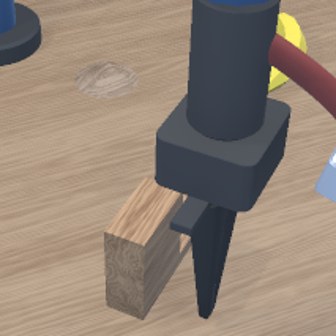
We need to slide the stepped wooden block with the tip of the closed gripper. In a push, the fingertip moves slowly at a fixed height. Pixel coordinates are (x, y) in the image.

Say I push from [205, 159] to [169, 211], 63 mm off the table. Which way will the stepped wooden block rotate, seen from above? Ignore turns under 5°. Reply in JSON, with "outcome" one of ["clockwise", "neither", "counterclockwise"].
{"outcome": "clockwise"}
